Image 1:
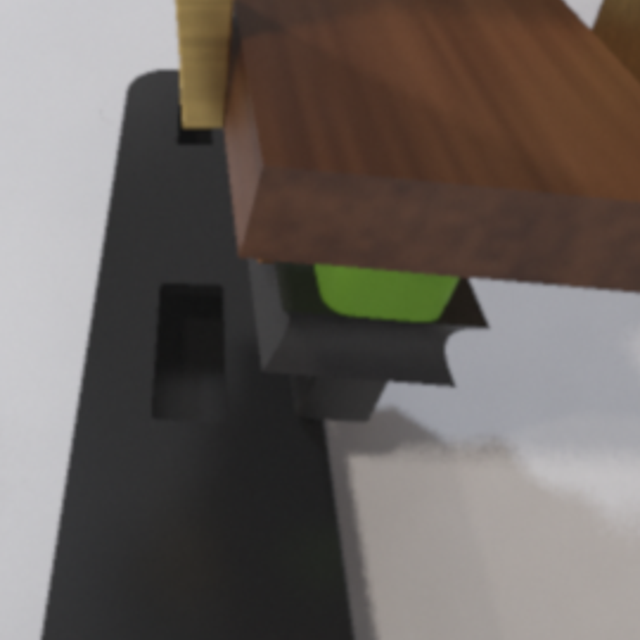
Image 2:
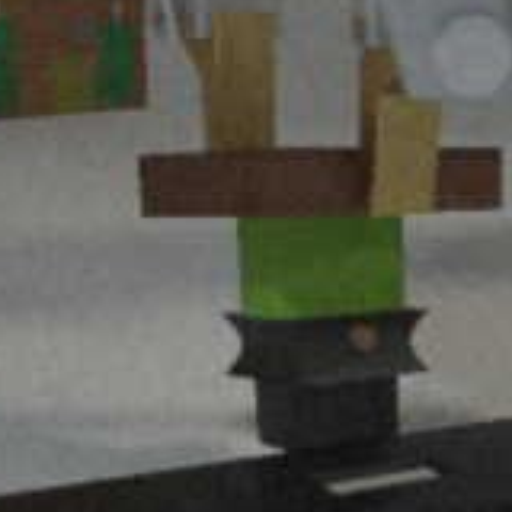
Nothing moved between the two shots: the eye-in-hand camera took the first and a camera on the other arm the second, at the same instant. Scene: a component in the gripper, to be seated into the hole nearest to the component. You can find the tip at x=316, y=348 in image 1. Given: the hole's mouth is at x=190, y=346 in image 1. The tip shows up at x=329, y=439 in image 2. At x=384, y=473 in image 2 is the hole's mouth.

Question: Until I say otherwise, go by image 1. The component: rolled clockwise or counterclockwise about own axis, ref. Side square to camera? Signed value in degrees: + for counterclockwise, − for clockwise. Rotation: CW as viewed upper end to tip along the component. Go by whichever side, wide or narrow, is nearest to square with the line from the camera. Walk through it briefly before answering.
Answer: Across its tip, its midline runs from x=284, y=345 to x=348, y=350
Square to the camera, that would run from x=285, y=334 to x=348, y=361
So it's rolled about 25° counterclockwise
Final answer: 25
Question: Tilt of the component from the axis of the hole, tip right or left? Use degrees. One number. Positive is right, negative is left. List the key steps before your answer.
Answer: Tip at x=316, y=348
50 mm back along its center line: x=405, y=114
If it were straight, that would be at x=354, y=109
The difference has a component of 52.3 px right
At about 7.55 px/mm, that's 52.3 / 7.55 = 6.9 mm
Its upper end leans asin(6.9 / 50) = 8° that way, so its tip points left
Final answer: -8
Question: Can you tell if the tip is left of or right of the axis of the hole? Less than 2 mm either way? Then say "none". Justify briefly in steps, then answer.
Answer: Tip at x=316, y=348, hole at x=190, y=346
Gap along the axis ≈ 1.1 mm
Pushed straight in, it lands at x=315, y=352
Its miss has a component of 125.6 px right
Scale that way ≈ 5.68 px/mm
Offset = 125.6 / 5.68 = 22.1 mm
Final answer: right
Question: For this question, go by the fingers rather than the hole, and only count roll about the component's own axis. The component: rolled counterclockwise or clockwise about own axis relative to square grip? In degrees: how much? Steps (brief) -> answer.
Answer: Across its tip, its midline runs from x=284, y=345 to x=348, y=350
Square in the fingers, that would run from x=284, y=345 to x=348, y=350
So it's rolled about 0°
Final answer: 0°
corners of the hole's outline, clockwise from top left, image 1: x=159, y=282, x=223, y=284, x=226, y=422, x=150, y=419
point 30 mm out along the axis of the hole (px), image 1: x=191, y=220
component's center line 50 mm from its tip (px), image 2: x=320, y=205
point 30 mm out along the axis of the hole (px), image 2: x=390, y=331
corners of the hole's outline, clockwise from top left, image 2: x=305, y=475, x=426, y=455, x=461, y=471, x=337, y=493
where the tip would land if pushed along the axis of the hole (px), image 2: x=329, y=444
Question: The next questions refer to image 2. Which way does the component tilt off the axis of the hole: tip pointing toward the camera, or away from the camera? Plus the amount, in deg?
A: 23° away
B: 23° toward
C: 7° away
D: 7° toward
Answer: D
